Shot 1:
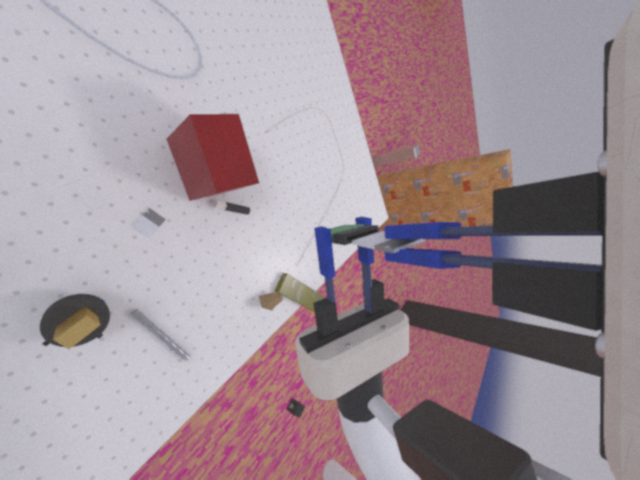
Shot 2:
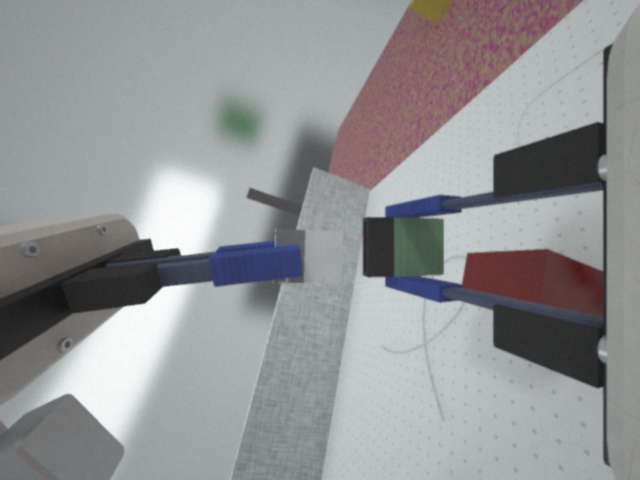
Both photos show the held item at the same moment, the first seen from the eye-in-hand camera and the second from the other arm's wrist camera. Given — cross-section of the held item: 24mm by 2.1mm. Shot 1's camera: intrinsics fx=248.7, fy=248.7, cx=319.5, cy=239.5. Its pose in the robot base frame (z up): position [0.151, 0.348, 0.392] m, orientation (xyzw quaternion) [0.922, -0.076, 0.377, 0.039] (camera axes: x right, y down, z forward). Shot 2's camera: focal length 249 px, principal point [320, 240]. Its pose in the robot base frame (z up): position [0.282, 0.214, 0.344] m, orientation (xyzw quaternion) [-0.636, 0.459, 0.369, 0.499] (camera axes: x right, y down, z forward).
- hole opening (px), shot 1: [362, 234]
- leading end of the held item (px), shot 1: [368, 237]
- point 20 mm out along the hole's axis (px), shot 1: [383, 236]
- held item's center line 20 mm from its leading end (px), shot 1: [392, 241]
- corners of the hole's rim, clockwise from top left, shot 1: [346, 237], [376, 228], [377, 232], [347, 241]
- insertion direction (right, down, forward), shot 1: [-0.46, -0.07, 0.89]
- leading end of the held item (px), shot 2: [342, 256]
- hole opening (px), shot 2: [364, 247]
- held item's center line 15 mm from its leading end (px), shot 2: [311, 256]
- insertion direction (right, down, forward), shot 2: [0.98, 0.00, 0.22]
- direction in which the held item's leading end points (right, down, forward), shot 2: [0.96, 0.03, 0.28]
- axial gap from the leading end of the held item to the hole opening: 11.5 mm
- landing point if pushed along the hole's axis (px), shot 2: [364, 256]
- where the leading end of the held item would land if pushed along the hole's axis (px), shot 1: [356, 236]
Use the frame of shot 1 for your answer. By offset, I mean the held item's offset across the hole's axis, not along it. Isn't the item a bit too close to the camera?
Yes
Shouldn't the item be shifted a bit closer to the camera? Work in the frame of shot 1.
No
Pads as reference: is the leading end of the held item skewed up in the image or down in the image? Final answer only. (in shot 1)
up
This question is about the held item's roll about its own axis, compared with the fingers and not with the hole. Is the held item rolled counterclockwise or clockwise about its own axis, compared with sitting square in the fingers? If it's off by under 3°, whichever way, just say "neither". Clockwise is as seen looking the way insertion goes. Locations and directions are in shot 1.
counterclockwise
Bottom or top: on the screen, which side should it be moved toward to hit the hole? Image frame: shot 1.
top
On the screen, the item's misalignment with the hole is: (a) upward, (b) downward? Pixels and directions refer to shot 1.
(b) downward
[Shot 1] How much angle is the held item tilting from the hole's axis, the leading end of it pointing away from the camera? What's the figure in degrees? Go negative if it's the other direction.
-3.0
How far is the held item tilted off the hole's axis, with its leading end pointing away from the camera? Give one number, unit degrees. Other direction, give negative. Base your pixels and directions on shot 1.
-3.0
